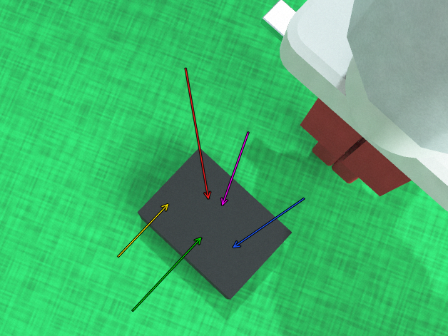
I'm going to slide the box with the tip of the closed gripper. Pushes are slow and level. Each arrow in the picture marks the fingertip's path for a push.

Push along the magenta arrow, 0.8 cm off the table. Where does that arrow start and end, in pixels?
From (248, 132) to (222, 204)

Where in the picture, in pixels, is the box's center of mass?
(213, 225)

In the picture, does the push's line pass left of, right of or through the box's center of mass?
Through it

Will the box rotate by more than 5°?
No
